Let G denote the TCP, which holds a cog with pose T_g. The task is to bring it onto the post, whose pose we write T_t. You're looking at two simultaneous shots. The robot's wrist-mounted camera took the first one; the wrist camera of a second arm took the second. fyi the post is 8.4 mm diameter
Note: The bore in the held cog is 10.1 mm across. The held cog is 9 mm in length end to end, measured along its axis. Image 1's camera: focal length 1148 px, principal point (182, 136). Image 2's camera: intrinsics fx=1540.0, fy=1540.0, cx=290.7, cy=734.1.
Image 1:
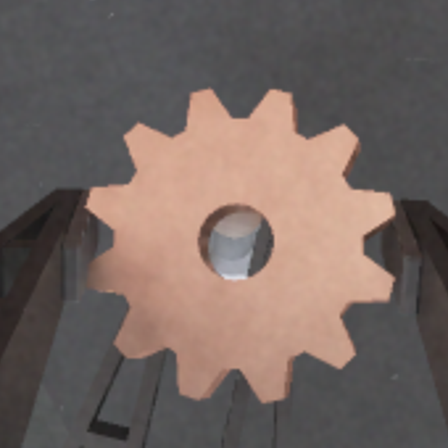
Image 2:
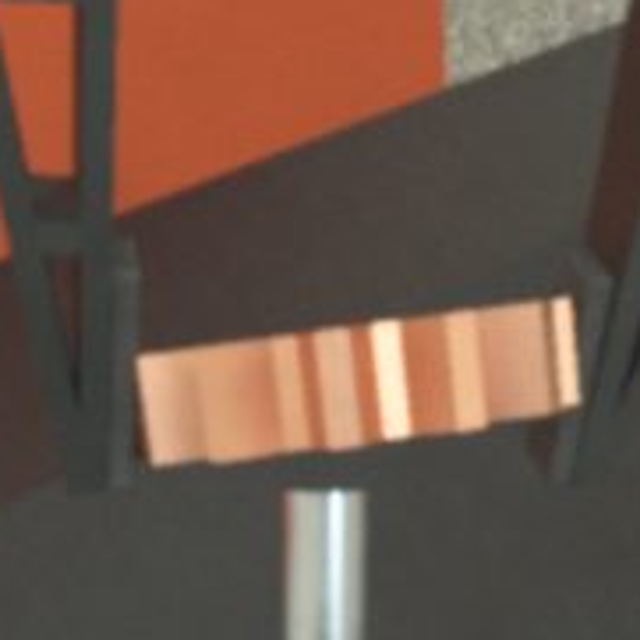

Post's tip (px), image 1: (234, 209)
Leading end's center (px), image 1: (244, 247)
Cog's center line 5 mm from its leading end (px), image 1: (239, 244)
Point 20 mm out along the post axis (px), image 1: (236, 190)
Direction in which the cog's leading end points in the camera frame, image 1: [0.17, 0.18, 0.97]
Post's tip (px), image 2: (325, 490)
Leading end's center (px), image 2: (353, 431)
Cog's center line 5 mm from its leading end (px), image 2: (346, 377)
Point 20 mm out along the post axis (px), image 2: (326, 281)
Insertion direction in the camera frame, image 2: [0.00, 0.98, 0.21]
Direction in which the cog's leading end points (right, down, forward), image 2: [0.13, 0.96, 0.24]
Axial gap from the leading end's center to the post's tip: 5.9 mm
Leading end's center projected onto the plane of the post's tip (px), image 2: (352, 493)
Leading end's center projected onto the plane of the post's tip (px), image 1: (243, 251)

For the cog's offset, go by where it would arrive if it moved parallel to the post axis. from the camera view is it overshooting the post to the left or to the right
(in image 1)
to the right

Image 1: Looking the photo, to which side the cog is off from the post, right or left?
Right

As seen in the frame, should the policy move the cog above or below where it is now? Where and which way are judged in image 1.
Above

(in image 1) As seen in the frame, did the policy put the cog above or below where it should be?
Below

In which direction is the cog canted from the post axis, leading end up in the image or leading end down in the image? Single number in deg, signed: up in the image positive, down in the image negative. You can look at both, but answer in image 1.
0

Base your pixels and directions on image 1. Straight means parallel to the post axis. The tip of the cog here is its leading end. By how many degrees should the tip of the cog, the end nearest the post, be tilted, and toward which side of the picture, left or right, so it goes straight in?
8° to the left

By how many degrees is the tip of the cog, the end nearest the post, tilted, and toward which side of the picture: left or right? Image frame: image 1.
8° to the right
